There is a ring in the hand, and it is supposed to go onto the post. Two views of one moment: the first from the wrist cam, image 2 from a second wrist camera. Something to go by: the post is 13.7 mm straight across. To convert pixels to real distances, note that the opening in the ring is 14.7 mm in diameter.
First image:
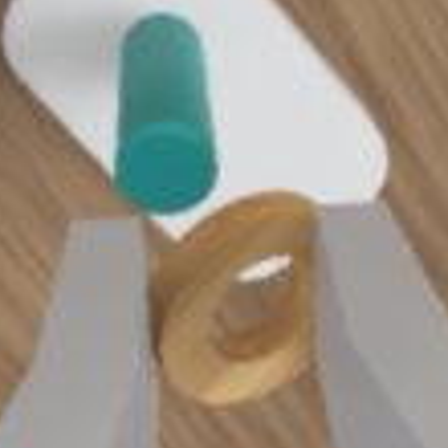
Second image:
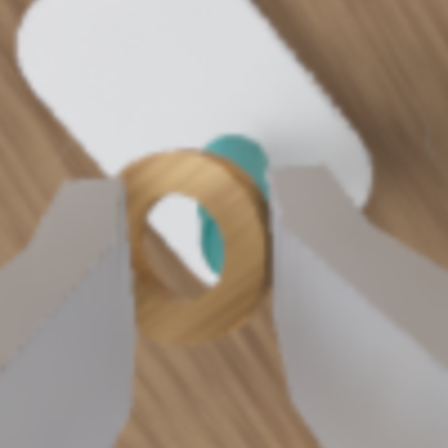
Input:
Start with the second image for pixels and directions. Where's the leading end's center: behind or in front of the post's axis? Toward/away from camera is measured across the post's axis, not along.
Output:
In front
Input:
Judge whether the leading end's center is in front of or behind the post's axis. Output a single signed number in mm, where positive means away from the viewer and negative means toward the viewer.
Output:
-6.9
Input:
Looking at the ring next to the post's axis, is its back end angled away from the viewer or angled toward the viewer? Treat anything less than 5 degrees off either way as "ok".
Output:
Toward
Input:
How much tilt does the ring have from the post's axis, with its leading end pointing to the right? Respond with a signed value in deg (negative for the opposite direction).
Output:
25
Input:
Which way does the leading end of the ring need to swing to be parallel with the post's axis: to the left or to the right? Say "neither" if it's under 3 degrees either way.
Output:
Left
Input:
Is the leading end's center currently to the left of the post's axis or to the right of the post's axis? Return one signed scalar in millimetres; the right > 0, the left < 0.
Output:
-7.7
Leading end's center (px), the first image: (240, 284)
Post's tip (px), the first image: (166, 173)
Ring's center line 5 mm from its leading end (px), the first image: (262, 309)
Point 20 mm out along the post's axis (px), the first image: (169, 248)
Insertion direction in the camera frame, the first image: [-0.01, -0.39, 0.92]
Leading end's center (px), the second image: (191, 244)
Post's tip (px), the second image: (245, 245)
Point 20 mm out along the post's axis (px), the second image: (252, 289)
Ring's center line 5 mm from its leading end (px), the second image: (175, 248)
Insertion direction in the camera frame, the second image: [-0.04, -0.35, 0.94]
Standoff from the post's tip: 18.0 mm
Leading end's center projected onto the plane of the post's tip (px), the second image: (189, 207)
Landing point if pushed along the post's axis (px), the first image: (231, 214)
